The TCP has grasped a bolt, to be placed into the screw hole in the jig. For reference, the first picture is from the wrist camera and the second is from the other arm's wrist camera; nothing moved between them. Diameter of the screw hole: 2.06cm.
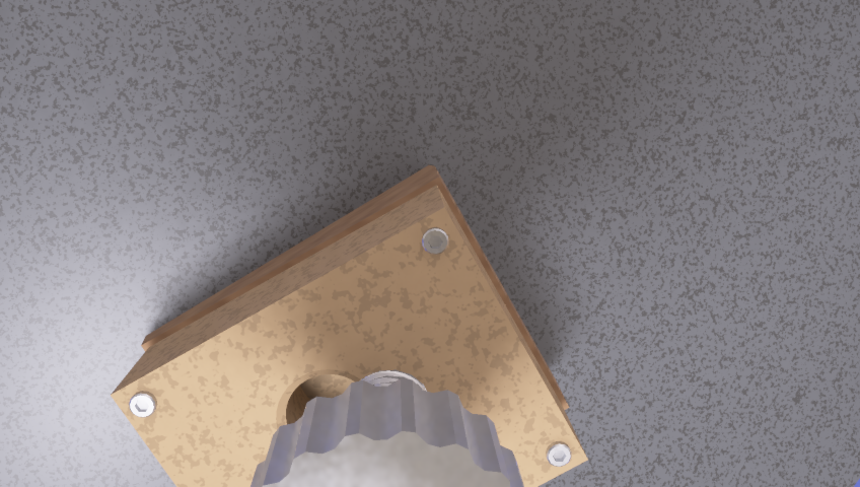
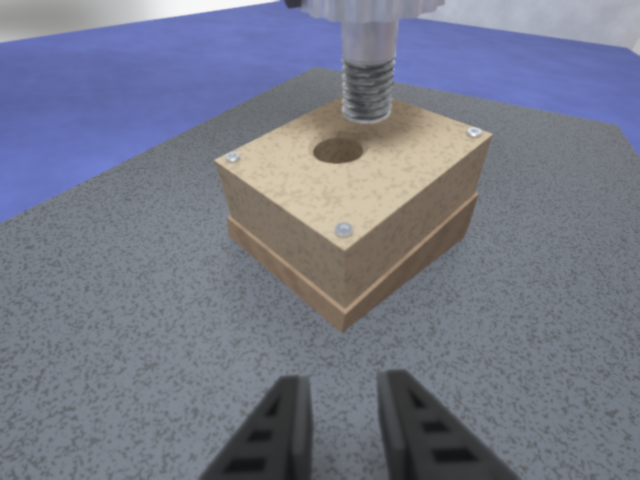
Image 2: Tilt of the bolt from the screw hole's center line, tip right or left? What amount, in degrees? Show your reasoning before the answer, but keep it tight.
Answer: Tip at (366, 113)
30 mm back along its center line: (369, 33)
If it were straight, that would be at (369, 33)
The difference has a component of 0.0 px right
At about 2.88 px/mm, that's 0.0 / 2.88 = 0.0 mm
Its tail end leans asin(0.0 / 30) = 0° that way
=> 0 degrees

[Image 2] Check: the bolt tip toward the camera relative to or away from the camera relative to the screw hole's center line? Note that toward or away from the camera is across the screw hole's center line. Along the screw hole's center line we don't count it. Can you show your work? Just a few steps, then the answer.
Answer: Image 2: tip at (366, 113), screw hole at (337, 146)
Image 1: tip at (388, 409), screw hole at (329, 418)
Let g be the gap along the axis, d the offset away from image 2's camera, and s the offset to the right in image 2
s ≈ 11.4 mm
In image 2 it looks 12.8 mm out along the axis: 0.85 g + 0.53 d - 0.02 s = 12.8
In image 1 it looks -3.9 mm out along the axis: 0.43 g - 0.89 d + 0.13 s = -3.9
Solving: g = 8.9 mm, d = 10.3 mm
=> away

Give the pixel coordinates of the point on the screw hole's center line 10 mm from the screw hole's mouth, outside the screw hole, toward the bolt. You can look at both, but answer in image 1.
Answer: (325, 438)

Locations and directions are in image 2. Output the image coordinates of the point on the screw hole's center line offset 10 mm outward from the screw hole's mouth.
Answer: (337, 124)

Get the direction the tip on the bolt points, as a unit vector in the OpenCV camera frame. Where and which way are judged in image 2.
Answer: [0.06, 0.71, 0.71]

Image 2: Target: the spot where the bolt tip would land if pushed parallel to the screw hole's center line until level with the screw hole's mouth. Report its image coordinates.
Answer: (365, 133)

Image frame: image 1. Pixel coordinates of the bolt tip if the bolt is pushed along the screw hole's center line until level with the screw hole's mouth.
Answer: (388, 393)

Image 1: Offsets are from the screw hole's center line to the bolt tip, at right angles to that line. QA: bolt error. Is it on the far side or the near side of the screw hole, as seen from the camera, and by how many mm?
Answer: Near side, 7.6 mm

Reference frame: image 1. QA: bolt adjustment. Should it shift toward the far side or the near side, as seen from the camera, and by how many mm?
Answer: Far side, 7.6 mm
